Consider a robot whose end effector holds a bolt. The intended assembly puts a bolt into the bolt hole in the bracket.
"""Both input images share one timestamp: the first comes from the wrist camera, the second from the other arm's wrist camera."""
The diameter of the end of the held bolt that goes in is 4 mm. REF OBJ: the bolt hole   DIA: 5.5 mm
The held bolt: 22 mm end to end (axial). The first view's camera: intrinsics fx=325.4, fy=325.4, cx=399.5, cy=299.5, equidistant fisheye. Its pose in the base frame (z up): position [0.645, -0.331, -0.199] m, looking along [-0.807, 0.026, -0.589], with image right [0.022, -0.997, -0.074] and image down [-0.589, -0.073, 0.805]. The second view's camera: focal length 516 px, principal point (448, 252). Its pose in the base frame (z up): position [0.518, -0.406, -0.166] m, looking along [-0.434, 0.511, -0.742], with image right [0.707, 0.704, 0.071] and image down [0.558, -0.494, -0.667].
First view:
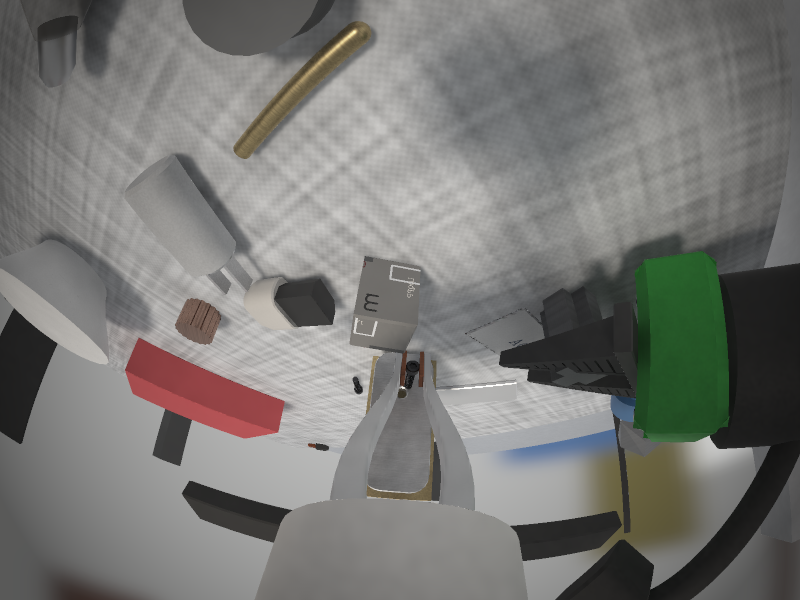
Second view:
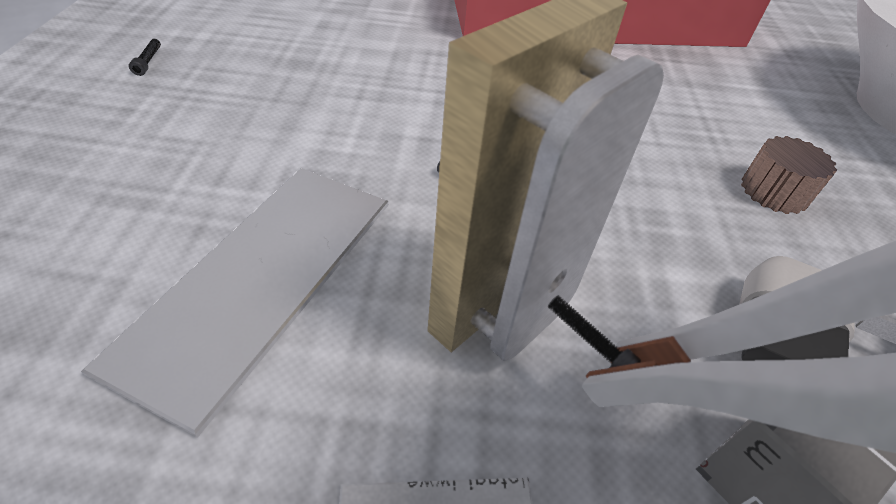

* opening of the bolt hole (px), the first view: (401, 392)
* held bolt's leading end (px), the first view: (407, 386)
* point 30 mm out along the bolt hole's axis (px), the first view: (403, 368)
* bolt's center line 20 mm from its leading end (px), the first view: (412, 368)
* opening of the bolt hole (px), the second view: (557, 281)
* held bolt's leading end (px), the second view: (553, 301)
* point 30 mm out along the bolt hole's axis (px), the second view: (675, 367)
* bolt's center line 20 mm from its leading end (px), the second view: (623, 363)
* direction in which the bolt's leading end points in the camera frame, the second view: [-0.66, -0.62, 0.42]
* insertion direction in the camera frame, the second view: [-0.71, -0.56, 0.43]
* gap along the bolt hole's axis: 1.8 mm
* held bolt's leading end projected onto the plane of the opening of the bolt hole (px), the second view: (547, 296)
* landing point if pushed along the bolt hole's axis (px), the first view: (407, 387)
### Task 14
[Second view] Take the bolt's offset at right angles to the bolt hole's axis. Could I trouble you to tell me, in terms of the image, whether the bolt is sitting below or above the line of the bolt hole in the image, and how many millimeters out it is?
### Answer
Below, 4.3 mm
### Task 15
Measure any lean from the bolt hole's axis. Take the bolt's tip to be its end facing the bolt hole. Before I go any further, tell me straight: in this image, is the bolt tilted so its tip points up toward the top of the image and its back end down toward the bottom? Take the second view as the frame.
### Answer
Yes
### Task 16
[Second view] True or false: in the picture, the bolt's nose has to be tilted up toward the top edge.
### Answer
False
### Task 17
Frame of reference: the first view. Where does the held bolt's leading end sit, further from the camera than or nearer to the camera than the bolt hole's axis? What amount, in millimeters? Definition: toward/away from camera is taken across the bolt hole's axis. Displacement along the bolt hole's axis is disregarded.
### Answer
further, 3.3 mm
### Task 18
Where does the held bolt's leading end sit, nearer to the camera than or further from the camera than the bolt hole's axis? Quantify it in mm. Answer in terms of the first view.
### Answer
further, 3.3 mm
